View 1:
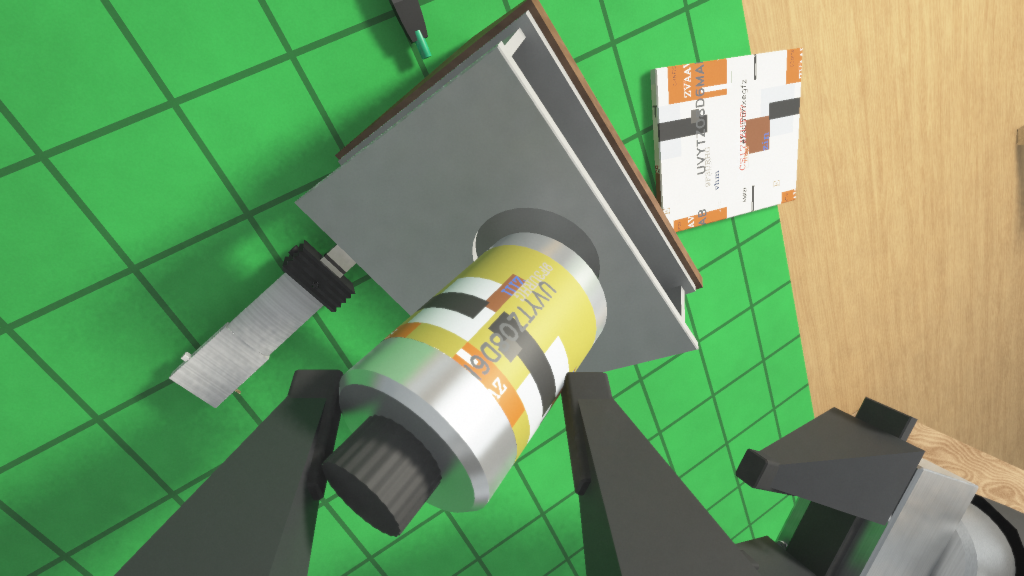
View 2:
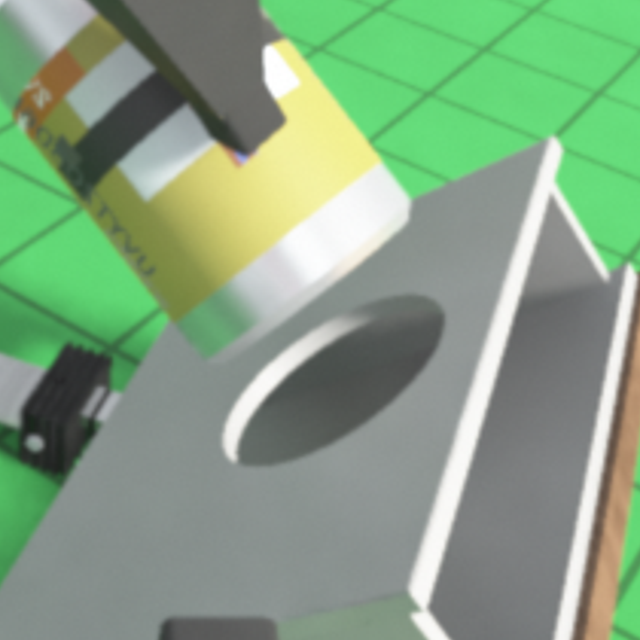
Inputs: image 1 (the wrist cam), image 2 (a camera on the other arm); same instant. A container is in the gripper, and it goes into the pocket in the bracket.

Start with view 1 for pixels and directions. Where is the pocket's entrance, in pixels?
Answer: (534, 263)
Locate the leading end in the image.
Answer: (545, 290)
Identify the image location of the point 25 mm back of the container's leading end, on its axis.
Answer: (498, 343)
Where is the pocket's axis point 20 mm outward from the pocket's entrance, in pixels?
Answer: (520, 306)
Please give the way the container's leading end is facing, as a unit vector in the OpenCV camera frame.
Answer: [0.52, -0.53, 0.67]
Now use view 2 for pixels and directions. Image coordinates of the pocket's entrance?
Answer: (330, 377)
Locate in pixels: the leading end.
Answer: (312, 291)
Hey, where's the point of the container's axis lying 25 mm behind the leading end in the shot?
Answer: (211, 161)
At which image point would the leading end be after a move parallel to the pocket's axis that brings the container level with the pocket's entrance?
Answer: (366, 367)
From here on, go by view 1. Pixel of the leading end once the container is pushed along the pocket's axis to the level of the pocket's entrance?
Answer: (554, 257)
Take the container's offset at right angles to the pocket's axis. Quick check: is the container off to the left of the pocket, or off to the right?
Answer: It's off to the right.
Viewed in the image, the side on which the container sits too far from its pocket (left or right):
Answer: Right
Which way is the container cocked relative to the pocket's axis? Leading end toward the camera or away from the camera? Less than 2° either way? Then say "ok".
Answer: ok
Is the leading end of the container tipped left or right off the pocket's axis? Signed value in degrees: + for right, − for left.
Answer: 18
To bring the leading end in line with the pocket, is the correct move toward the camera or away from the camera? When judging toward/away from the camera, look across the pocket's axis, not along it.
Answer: Away
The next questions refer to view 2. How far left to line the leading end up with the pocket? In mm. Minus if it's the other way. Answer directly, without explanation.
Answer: 5.5
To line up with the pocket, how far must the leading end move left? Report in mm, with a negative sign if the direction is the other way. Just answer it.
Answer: 5.5
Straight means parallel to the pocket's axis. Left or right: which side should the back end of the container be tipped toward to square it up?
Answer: Right
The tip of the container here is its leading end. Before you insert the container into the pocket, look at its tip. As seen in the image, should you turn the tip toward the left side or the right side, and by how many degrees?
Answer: The left side, 2 degrees
